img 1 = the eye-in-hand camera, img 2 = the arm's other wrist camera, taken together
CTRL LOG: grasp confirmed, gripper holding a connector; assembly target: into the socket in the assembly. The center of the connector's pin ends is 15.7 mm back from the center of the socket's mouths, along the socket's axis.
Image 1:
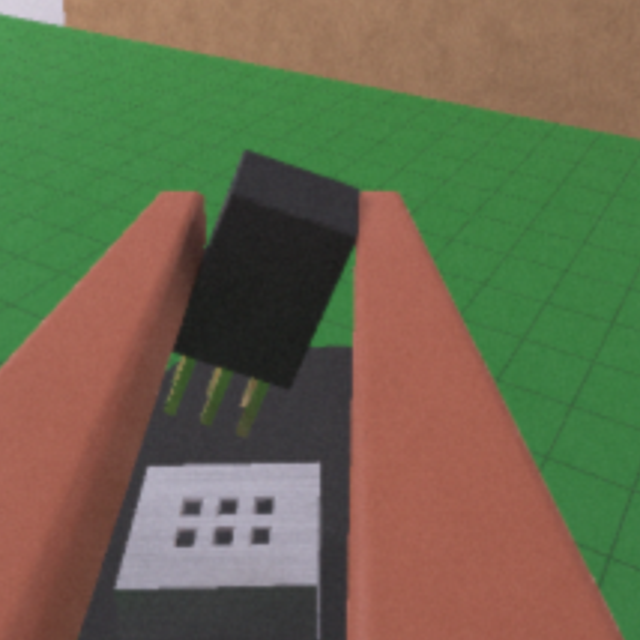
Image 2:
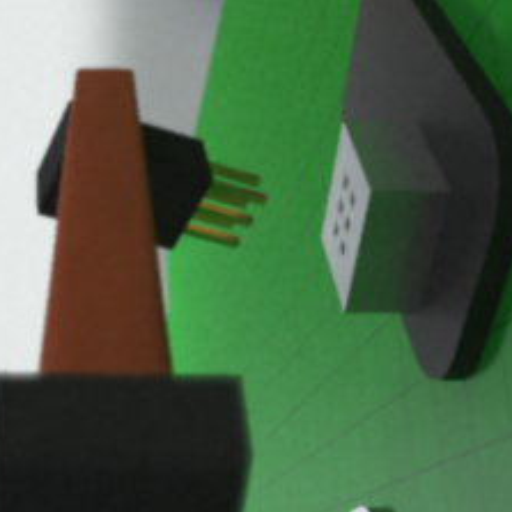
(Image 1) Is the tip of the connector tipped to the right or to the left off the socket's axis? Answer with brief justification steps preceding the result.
Tip at (209,406)
30 mm back along its center line: (282,231)
If it were straight, that would be at (200,207)
The difference has a component of 80.0 px to the right
At about 7.85 px/mm, that's 80.0 / 7.85 = 10.2 mm
Its tail end leans asin(10.2 / 30) = 20° that way, so its tip points to the left
=> Left

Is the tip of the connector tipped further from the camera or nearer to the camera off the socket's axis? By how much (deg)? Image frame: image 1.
Further, 9°

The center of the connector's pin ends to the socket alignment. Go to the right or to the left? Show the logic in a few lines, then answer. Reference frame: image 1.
Tip at (209,406), socket at (226,520)
Gap along the axis ≈ 15.7 mm
Pushed straight in, it lands at (214,501)
Its miss has a component of 11.0 px to the left
Scale that way ≈ 7.31 px/mm
Offset = 11.0 / 7.31 = 1.5 mm
=> Right

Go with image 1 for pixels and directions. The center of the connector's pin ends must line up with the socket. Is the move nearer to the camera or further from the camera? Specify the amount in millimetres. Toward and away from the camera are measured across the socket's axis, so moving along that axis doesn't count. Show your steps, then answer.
Image 1: tip at (209,406), socket at (226,520)
Image 2: tip at (248,212), socket at (343,216)
Let g be the gap along the axis, d the offset away from image 1's camera, and s the offset to the right in image 1
s ≈ -1.5 mm
In image 1 it looks 13.8 mm out along the axis: 0.72 g + 0.7 d = 13.8
In image 2 it looks 16.2 mm out along the axis: 0.97 g + 0.22 d - 0.12 s = 16.2
Solving: g = 15.7 mm, d = 3.6 mm
=> Nearer, 3.6 mm
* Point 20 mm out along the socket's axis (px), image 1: (220,396)
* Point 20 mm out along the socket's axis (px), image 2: (226,214)
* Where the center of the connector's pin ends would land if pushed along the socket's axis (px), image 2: (337,213)

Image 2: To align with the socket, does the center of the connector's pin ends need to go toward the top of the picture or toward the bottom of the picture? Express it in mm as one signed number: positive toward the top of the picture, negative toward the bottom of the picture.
-0.4
